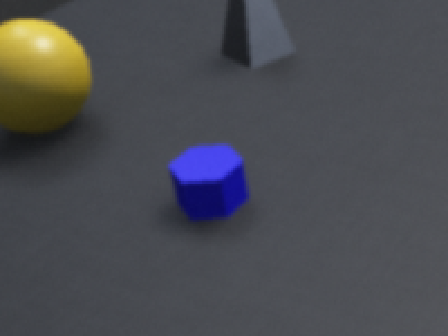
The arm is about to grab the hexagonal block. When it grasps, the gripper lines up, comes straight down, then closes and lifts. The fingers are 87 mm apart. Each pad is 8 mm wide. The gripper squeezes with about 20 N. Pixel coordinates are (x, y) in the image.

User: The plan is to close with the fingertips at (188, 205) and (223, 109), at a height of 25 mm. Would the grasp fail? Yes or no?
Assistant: Yes
